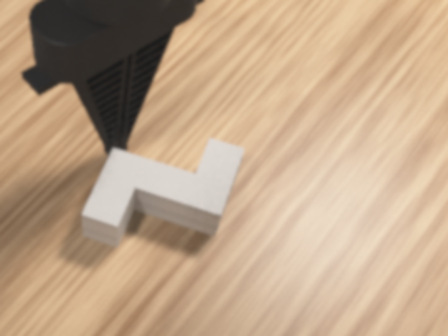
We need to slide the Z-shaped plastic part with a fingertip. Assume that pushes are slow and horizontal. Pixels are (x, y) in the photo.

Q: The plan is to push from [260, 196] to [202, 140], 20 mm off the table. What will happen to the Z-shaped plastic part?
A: It slides, and turns counterclockwise by about 35° (seen from above).
